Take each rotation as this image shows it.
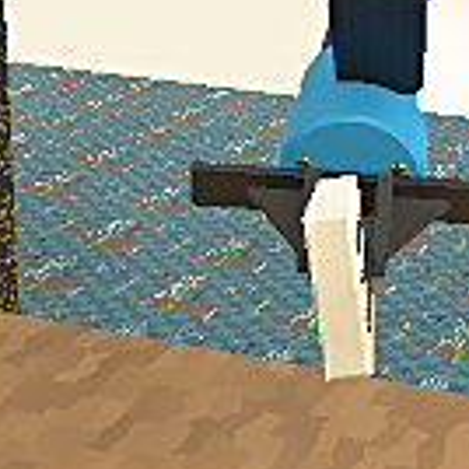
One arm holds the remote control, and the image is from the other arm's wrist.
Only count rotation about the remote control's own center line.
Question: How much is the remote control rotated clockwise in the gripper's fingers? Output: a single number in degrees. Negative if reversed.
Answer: -12
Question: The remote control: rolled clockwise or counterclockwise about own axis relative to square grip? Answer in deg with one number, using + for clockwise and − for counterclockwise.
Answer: -12
